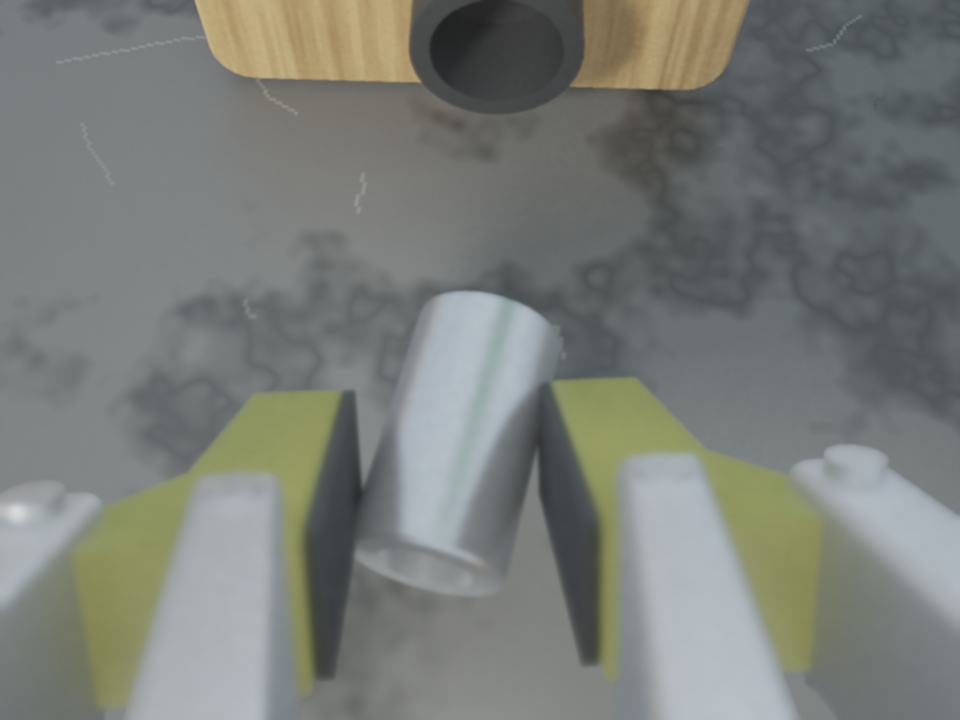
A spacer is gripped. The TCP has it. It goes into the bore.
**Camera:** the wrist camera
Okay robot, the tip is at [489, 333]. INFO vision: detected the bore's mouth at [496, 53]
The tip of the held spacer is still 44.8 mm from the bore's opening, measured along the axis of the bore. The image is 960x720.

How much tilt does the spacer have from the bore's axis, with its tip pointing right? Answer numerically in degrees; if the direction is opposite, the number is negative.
+12
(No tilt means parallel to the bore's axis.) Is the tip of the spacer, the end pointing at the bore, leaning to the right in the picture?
Yes
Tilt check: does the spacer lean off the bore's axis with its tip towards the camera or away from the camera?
away
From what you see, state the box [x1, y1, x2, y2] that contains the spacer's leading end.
[420, 291, 559, 371]
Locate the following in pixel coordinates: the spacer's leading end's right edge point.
[559, 348]
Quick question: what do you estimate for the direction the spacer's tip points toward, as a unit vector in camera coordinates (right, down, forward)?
[0.24, -0.85, 0.48]
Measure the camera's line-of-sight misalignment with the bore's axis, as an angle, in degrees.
44
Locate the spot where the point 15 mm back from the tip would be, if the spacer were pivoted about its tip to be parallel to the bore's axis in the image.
[486, 453]
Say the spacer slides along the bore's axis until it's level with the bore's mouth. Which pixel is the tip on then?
[495, 52]
